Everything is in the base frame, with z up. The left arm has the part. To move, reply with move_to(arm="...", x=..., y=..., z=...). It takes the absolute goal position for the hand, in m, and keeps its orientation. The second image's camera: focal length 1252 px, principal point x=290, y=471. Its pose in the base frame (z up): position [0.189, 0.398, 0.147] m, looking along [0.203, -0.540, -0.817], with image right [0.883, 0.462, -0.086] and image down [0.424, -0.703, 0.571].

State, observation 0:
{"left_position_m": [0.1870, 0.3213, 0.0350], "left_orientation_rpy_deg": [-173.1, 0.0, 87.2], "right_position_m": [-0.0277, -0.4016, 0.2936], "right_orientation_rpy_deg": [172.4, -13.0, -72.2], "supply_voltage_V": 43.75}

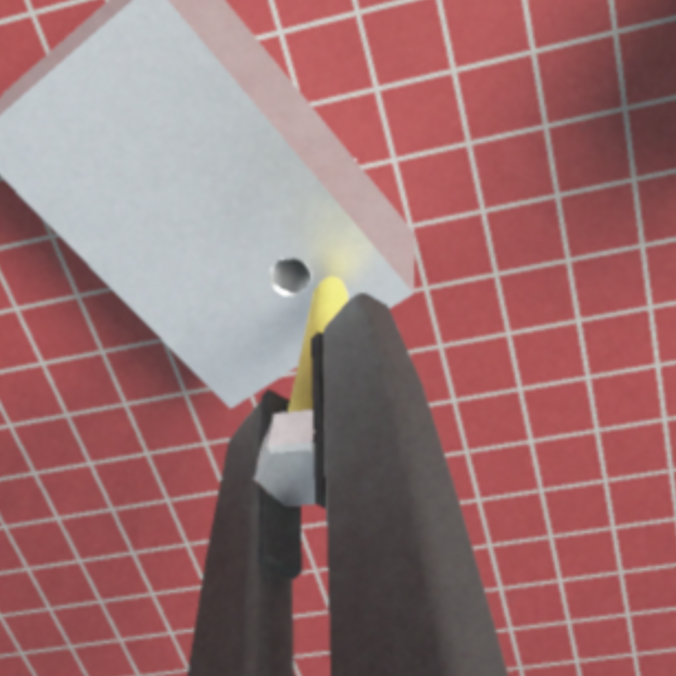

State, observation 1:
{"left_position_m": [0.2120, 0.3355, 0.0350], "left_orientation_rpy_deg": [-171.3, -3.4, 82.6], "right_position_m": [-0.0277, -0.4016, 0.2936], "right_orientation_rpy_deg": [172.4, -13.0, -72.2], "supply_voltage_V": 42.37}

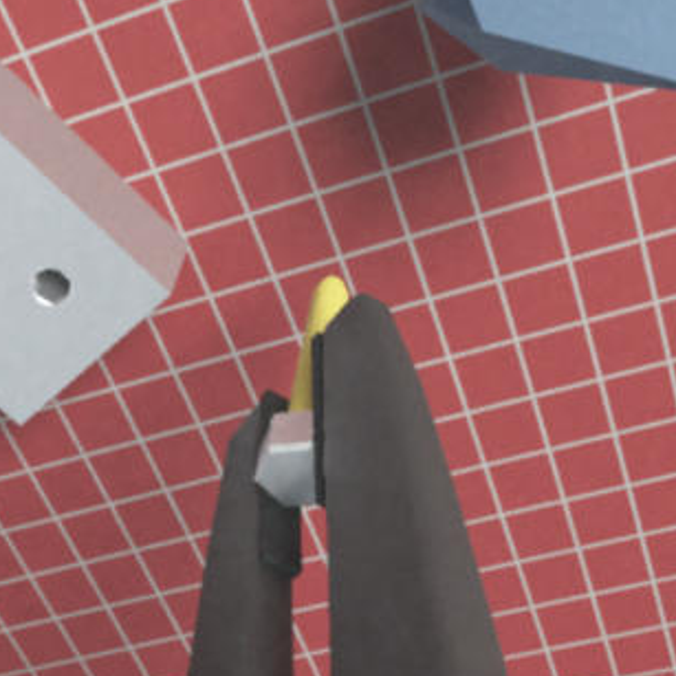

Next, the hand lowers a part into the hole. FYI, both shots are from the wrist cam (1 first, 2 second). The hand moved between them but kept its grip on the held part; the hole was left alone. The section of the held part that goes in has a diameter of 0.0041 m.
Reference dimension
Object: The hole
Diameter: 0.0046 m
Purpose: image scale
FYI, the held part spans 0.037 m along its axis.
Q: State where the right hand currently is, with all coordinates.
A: [-0.0277, -0.4016, 0.2936]

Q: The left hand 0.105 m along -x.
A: move_to(arm="left", x=0.1070, y=0.3355, z=0.0350)

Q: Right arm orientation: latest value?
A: [172.4, -13.0, -72.2]
